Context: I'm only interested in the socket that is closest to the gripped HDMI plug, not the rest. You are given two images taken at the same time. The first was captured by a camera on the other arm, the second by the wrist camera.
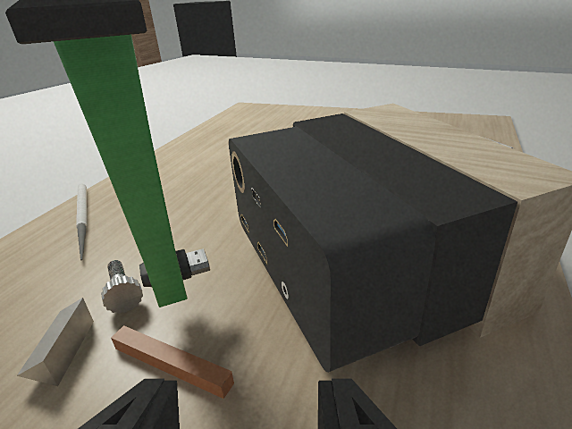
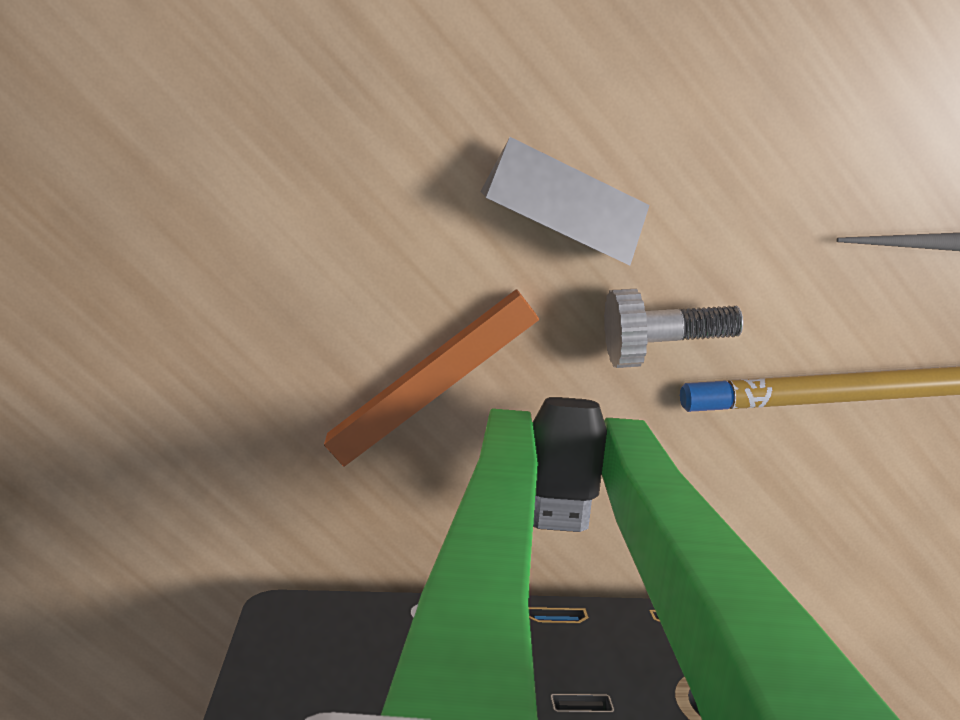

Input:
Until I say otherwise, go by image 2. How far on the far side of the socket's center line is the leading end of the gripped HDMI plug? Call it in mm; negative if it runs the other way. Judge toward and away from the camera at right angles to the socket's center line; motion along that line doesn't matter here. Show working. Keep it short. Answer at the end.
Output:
Image 2: tip at (558, 526), socket at (556, 615)
Image 1: tip at (206, 257), socket at (262, 251)
Let g be the gap along the axis, d the offset away from image 2's camera, and s the offset to the right in image 2
s ≈ -2.1 mm
In image 2 it looks 19.7 mm out along the axis: 0.84 g + 0.54 d = 19.7
In image 1 it looks -4.5 mm across the axis (down is positive): 0.64 d - 0.77 s = -4.5
Solving: g = 29.6 mm, d = -9.6 mm
So: -9.6
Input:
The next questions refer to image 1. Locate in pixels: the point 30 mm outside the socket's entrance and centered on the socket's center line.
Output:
(206, 267)
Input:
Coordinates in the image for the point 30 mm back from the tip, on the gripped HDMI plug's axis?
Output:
(143, 275)
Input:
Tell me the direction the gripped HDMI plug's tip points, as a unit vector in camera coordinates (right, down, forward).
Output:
[0.92, -0.24, 0.30]
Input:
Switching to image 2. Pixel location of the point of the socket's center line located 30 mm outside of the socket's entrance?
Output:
(569, 507)
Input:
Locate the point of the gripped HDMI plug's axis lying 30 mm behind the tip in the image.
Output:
(571, 405)
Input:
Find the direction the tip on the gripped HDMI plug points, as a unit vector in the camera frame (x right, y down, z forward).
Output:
[-0.08, 0.96, 0.27]
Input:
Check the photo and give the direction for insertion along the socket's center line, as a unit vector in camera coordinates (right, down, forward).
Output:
[-0.08, 0.96, 0.27]
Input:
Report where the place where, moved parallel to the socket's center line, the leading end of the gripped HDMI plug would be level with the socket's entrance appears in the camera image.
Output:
(546, 635)
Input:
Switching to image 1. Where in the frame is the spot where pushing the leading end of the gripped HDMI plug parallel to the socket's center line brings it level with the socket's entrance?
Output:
(263, 242)
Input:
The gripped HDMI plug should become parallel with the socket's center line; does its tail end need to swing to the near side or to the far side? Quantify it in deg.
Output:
0°
